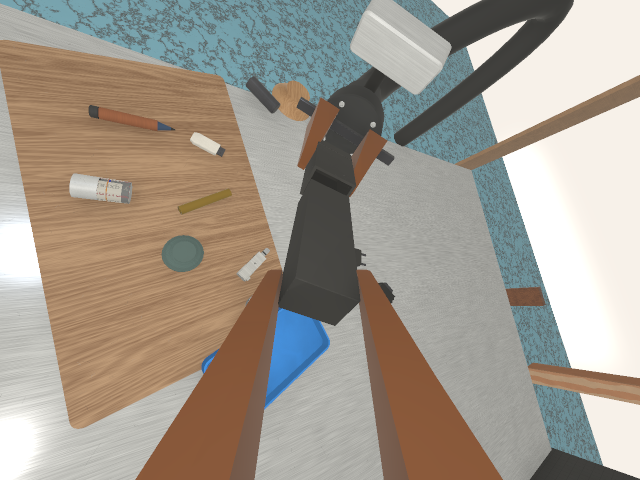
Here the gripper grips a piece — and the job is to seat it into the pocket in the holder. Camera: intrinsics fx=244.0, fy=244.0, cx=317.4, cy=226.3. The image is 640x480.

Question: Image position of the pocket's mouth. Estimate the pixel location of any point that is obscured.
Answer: (327, 190)
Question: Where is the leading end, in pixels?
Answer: (323, 199)
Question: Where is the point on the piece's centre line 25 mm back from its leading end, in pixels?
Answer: (321, 224)
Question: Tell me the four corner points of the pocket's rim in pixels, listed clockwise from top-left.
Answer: (316, 168), (352, 186), (337, 209), (303, 193)
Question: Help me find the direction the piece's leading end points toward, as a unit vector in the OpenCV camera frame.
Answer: [0.05, -0.60, 0.80]
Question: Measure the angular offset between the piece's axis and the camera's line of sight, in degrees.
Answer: 30.4°
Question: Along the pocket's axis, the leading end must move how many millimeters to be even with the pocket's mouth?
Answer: 13.7 mm
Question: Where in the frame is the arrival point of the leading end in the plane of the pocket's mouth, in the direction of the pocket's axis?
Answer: (323, 188)
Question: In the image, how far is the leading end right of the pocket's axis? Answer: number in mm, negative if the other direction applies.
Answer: -2.4
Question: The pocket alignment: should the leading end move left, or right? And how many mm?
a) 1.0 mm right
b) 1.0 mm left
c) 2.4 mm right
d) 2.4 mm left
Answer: c
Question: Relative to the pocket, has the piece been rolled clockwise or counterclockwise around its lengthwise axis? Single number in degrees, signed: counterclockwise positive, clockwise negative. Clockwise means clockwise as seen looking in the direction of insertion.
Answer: 0.2
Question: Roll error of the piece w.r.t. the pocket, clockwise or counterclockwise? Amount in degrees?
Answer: Counterclockwise, 0.2°
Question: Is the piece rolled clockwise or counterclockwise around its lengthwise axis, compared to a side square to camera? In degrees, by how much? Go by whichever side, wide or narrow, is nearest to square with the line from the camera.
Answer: Clockwise, 24.7°
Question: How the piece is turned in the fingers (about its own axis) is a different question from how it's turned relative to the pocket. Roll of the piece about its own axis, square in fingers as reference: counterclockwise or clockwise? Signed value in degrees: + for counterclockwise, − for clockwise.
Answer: -27.0
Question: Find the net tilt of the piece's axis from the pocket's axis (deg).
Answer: 0.0°
